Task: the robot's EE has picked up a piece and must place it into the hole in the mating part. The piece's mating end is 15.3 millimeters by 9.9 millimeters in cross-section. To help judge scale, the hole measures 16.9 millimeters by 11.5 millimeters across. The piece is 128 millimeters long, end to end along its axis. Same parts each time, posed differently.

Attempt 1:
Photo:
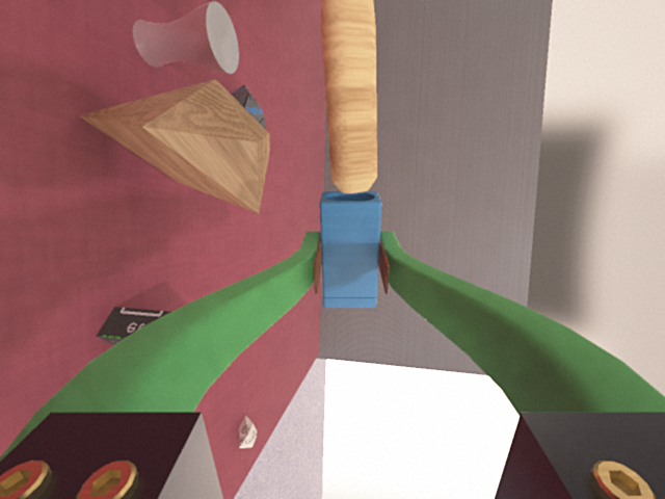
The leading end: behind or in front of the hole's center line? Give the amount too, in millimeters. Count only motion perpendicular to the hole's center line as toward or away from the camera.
3.2 mm in front
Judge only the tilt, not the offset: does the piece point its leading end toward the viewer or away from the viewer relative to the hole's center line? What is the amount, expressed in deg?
3° toward
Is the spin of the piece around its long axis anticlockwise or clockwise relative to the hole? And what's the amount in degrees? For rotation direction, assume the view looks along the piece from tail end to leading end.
26° anticlockwise
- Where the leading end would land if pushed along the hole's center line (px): (354, 199)
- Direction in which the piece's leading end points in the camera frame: [0.05, 0.92, 0.39]

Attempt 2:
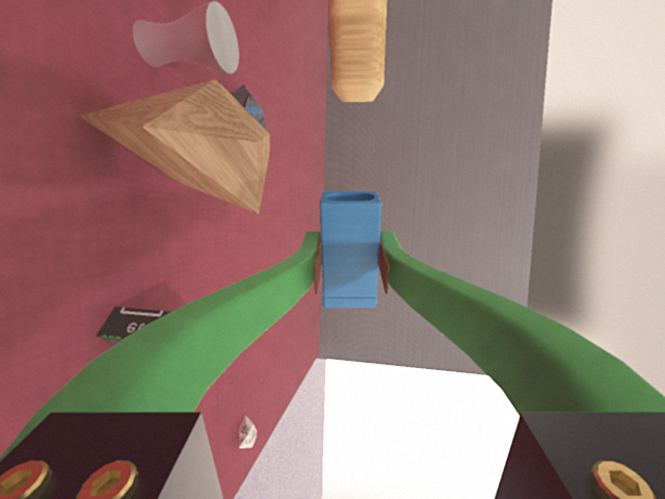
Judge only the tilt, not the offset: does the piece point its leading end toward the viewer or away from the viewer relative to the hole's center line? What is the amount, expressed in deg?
3° away
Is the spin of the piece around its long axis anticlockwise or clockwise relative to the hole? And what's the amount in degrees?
5° clockwise
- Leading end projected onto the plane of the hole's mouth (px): (355, 196)
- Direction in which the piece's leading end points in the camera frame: [0.02, 0.88, 0.47]

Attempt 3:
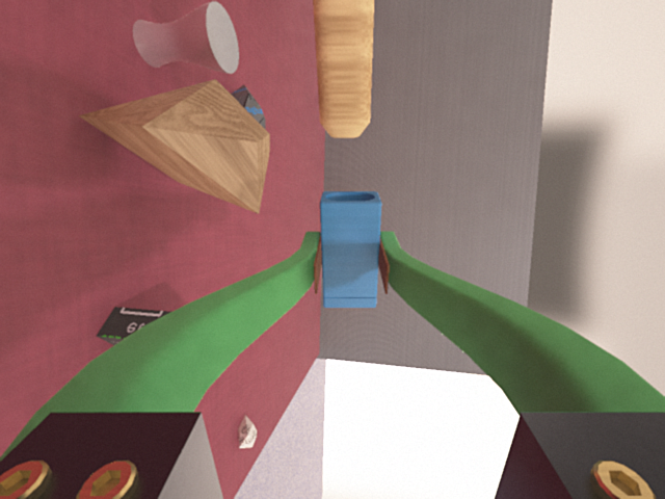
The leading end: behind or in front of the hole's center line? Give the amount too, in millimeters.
0.1 mm in front
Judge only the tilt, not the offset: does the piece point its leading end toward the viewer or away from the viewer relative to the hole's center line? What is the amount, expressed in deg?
11° away
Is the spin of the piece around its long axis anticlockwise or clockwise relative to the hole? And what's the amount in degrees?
0°
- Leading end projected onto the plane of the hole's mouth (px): (345, 196)
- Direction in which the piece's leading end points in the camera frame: [0.01, 0.81, 0.59]
